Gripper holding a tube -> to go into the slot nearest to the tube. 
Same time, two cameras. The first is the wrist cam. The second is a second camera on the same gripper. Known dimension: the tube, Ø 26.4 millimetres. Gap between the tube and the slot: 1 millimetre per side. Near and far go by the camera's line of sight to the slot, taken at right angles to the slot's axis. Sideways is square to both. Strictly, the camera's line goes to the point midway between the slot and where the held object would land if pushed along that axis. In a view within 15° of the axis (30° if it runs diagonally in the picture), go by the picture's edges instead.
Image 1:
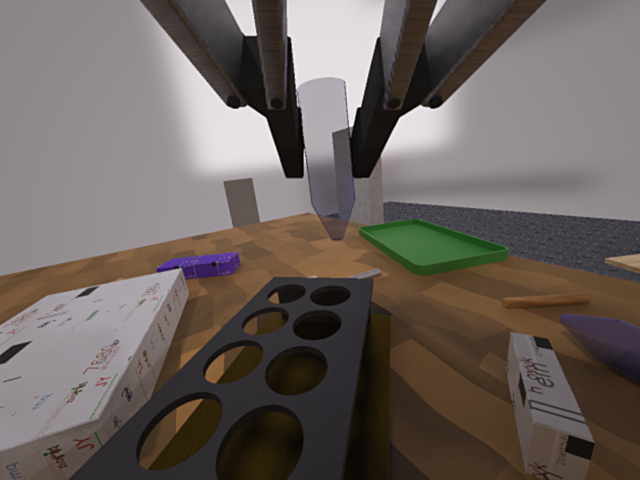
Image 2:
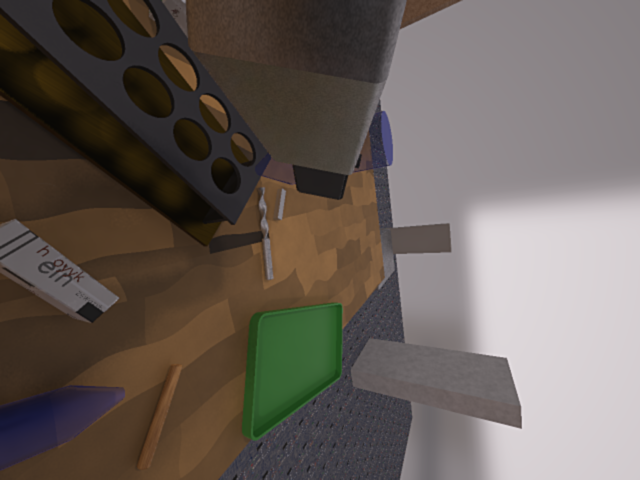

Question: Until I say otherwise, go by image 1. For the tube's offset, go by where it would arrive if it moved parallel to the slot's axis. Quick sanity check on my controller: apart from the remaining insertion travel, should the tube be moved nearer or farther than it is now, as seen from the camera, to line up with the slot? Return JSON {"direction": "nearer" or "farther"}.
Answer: {"direction": "farther"}
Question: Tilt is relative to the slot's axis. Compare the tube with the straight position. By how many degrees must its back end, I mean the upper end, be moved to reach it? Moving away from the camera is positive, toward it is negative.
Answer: -2°
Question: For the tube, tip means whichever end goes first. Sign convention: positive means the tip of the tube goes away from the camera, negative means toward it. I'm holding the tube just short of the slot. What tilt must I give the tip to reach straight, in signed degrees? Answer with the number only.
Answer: 2
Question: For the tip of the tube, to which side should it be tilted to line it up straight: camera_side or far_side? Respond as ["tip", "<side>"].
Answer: ["tip", "far_side"]
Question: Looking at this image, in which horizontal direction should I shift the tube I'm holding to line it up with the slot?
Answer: To the left.
